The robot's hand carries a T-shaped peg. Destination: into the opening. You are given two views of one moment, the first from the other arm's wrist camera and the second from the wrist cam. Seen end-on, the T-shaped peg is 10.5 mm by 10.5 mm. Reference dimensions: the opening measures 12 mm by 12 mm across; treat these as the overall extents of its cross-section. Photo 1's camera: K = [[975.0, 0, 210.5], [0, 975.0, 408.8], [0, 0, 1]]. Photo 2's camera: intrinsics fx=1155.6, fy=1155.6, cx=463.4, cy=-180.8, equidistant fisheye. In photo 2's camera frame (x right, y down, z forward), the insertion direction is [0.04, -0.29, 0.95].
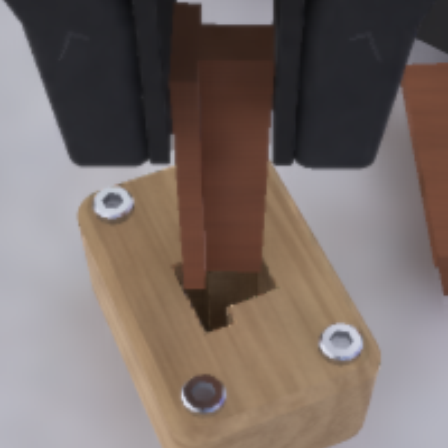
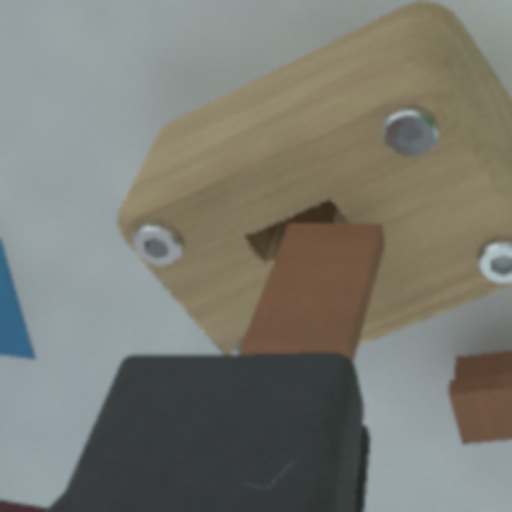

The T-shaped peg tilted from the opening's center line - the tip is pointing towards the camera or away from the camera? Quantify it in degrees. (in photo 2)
towards, 2°
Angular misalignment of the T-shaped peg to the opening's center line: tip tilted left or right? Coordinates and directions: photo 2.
right
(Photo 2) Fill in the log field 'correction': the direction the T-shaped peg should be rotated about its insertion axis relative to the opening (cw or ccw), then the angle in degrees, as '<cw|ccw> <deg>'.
ccw 24
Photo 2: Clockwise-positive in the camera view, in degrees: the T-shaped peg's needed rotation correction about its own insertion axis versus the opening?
-24°
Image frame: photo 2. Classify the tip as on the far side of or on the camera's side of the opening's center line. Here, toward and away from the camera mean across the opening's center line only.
camera's side
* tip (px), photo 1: (223, 256)
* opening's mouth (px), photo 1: (228, 284)
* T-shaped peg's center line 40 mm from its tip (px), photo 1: (223, 43)
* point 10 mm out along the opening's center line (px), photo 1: (228, 240)
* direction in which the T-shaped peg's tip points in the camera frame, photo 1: [0.01, 0.40, 0.92]
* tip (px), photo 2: (342, 260)
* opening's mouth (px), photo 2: (315, 257)
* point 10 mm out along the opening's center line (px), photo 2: (302, 313)
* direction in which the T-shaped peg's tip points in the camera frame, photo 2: [0.11, -0.31, 0.95]
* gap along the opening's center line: 2 mm
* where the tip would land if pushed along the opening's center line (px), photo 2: (344, 250)
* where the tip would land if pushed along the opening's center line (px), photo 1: (223, 264)
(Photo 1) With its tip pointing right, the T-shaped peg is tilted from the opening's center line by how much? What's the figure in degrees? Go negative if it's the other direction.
0
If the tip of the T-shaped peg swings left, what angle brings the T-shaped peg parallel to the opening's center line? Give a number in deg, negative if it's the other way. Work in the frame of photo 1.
0
